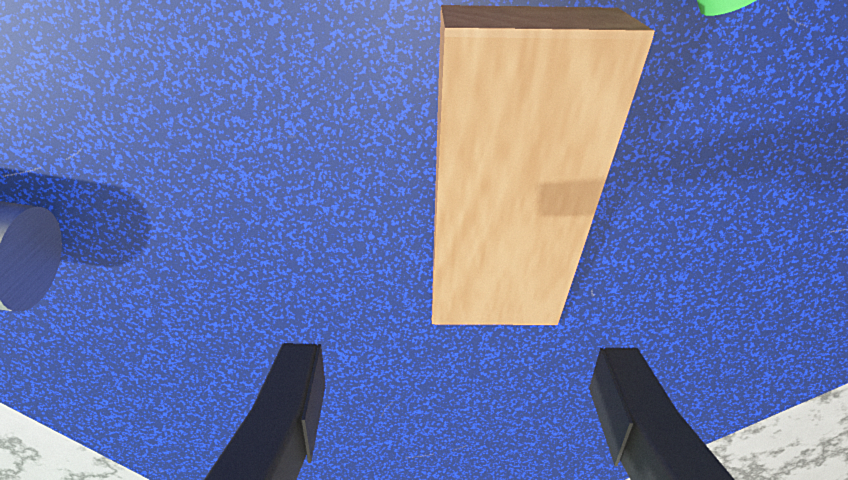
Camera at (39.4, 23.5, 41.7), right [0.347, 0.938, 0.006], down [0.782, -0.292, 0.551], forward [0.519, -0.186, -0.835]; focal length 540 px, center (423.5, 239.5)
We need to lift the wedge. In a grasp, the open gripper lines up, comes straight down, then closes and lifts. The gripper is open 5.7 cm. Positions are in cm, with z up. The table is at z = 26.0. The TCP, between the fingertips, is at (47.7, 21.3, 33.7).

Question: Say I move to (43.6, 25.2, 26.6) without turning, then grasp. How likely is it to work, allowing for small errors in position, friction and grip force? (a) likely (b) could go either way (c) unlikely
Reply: a
